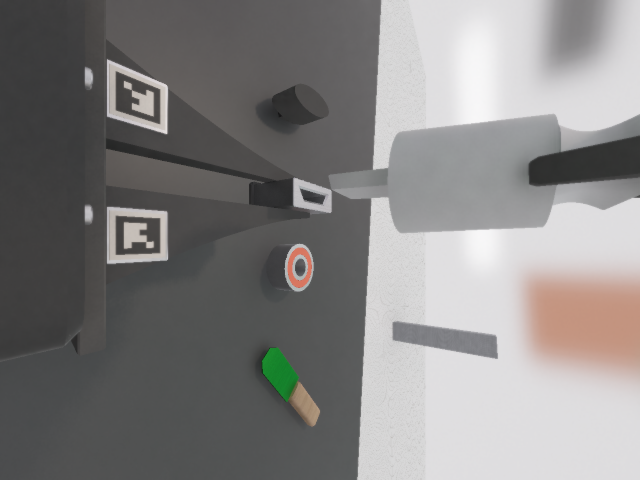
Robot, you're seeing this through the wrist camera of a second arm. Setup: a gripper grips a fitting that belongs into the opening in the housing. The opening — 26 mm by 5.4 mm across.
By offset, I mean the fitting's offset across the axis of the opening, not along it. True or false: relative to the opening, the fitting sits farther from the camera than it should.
False
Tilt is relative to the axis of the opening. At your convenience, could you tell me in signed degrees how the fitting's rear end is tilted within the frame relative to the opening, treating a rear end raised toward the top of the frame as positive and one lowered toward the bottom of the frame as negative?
-2°
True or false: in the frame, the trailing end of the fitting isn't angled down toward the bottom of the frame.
False
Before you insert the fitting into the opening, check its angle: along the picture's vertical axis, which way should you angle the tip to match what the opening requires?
Down
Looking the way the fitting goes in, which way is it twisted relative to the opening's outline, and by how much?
Clockwise, 4°
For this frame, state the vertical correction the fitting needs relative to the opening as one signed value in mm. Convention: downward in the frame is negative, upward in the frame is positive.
-2 mm
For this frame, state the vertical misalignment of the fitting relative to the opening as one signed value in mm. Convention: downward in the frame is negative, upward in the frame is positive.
+2 mm
